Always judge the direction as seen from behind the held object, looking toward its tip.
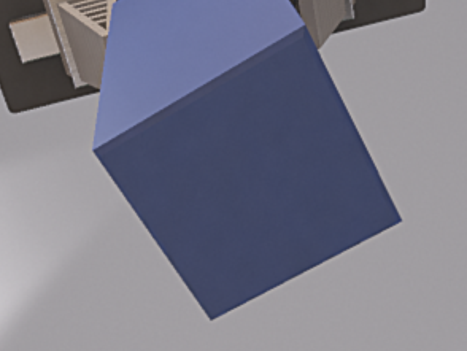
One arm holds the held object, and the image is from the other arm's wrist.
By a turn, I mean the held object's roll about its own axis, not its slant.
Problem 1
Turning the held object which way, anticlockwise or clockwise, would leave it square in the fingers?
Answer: anticlockwise
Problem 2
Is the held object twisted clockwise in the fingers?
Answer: yes
